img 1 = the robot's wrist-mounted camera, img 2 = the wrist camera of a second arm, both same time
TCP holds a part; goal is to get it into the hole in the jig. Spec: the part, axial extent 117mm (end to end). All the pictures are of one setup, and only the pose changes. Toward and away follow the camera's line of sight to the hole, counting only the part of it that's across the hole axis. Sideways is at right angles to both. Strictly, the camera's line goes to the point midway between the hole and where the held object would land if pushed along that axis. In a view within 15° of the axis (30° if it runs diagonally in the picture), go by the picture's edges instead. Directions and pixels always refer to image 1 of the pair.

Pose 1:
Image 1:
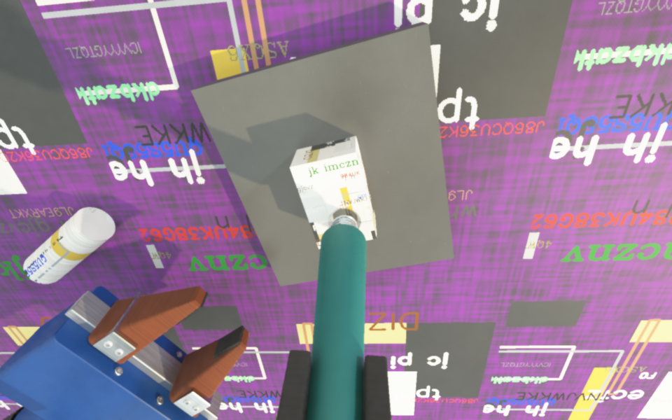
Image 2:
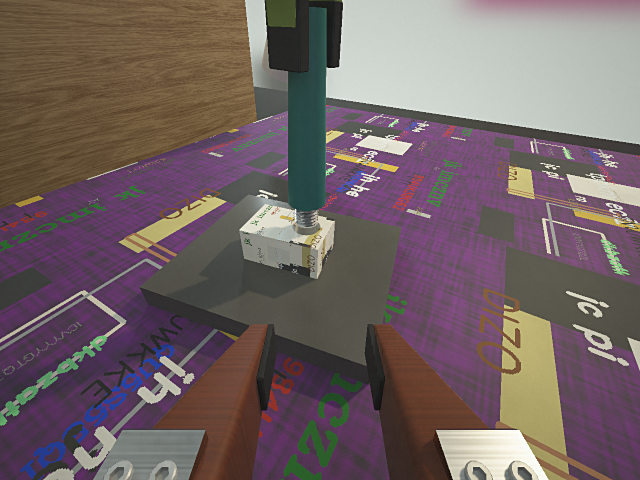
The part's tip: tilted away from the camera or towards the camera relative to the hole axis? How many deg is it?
0°
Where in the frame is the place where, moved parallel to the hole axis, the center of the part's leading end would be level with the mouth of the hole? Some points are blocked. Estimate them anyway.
(344, 222)
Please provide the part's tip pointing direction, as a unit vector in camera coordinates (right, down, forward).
[0.05, -0.52, 0.85]

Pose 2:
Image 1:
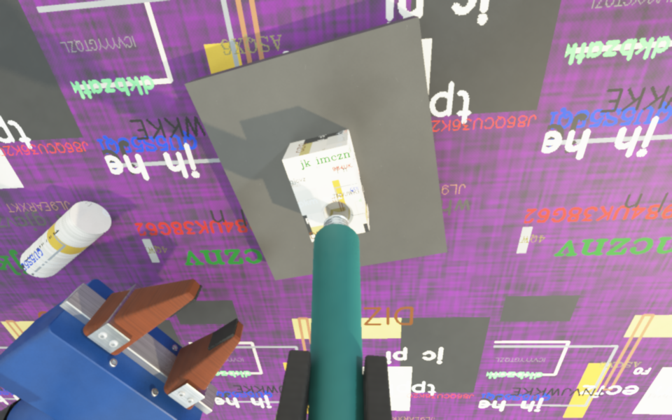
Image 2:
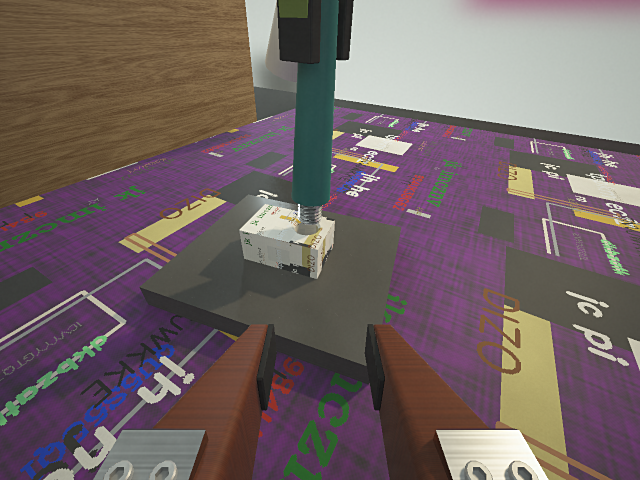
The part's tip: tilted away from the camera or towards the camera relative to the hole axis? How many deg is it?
0°
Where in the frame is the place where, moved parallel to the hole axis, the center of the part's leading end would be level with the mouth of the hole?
(337, 218)
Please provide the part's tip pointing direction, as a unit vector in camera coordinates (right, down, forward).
[0.01, -0.52, 0.85]

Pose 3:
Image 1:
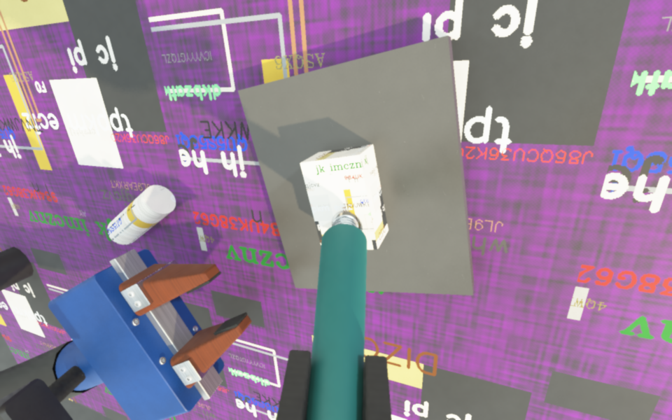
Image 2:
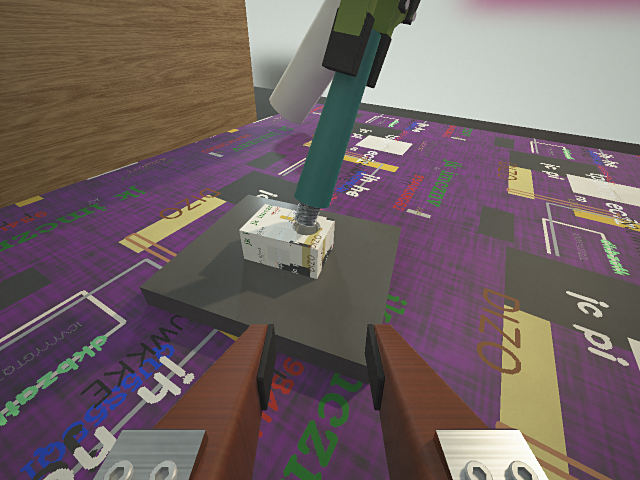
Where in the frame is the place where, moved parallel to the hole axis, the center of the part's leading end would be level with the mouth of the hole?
(347, 223)
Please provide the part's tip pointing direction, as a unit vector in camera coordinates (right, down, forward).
[0.06, -0.52, 0.85]

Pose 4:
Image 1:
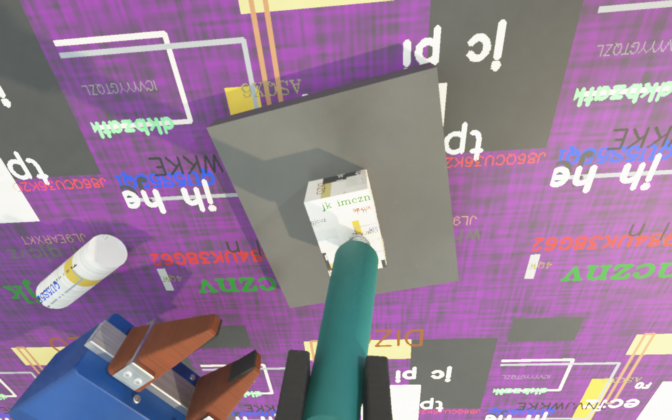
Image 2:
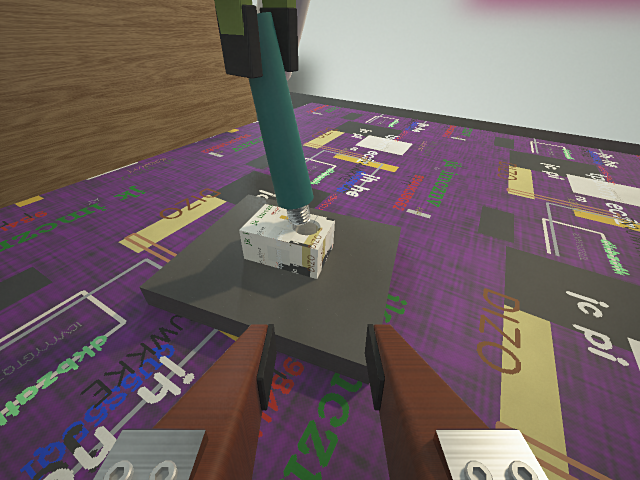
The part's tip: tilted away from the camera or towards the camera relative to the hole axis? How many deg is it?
away, 9°
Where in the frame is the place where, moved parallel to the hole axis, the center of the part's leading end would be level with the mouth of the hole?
(358, 243)
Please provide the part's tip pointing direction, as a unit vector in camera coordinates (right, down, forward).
[0.14, -0.39, 0.91]

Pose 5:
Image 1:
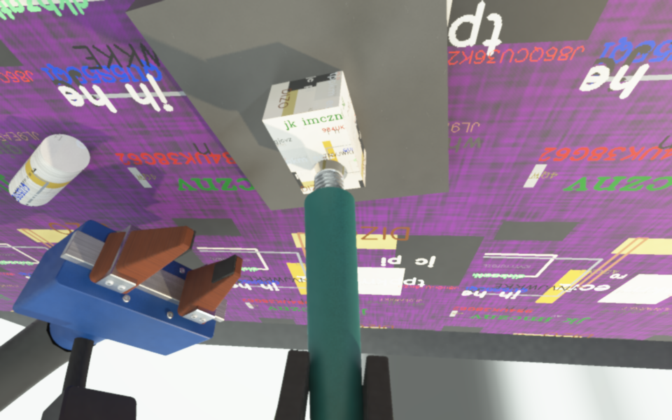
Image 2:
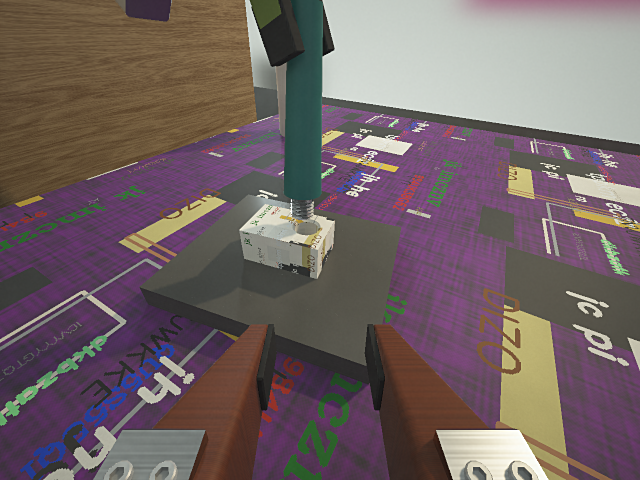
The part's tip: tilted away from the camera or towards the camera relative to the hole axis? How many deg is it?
away, 4°
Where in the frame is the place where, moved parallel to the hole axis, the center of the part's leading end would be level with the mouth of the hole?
(330, 167)
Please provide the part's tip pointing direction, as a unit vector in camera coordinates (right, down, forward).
[-0.04, -0.79, 0.61]

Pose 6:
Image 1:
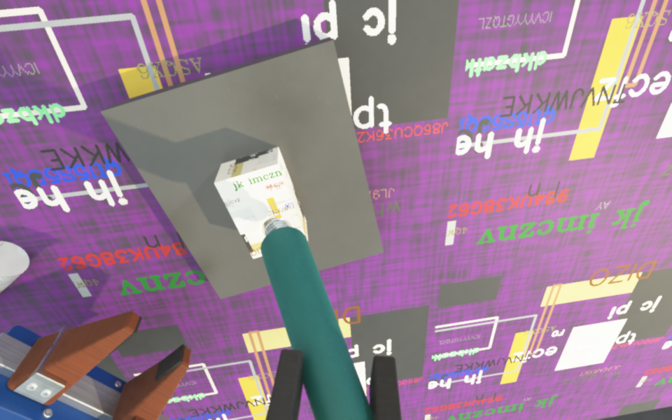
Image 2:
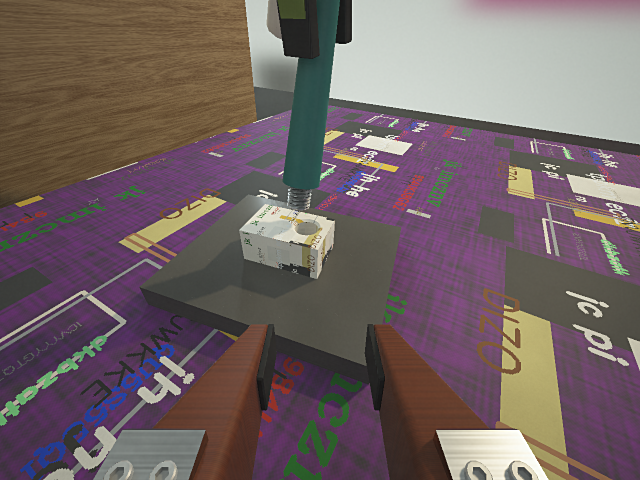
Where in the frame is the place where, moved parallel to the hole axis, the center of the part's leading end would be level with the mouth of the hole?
(278, 217)
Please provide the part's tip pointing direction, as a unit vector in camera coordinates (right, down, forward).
[-0.32, -0.50, 0.80]
